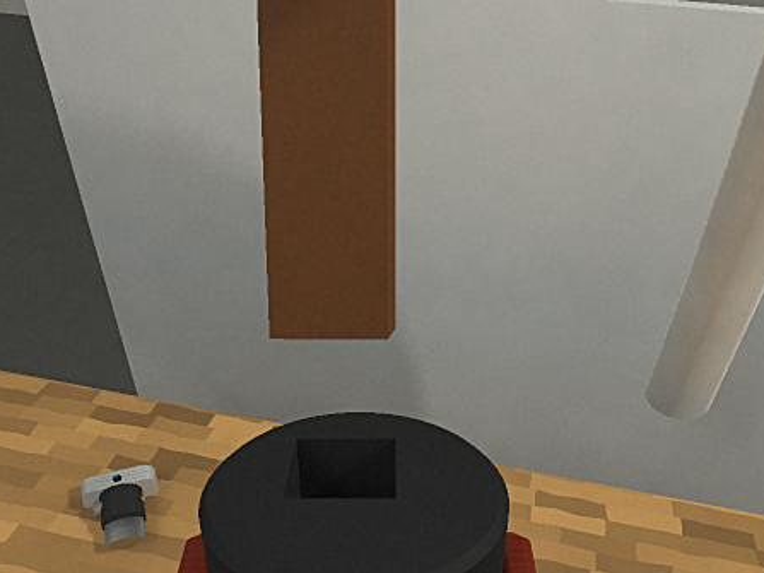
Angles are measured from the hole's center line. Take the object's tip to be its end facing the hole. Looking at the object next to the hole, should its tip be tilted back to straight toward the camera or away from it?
Its tip should be tilted back away from the camera.

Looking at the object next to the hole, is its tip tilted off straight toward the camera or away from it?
Its tip is tilted off toward the camera.

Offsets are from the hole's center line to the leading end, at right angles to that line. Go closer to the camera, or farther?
Farther.

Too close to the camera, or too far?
Too close.
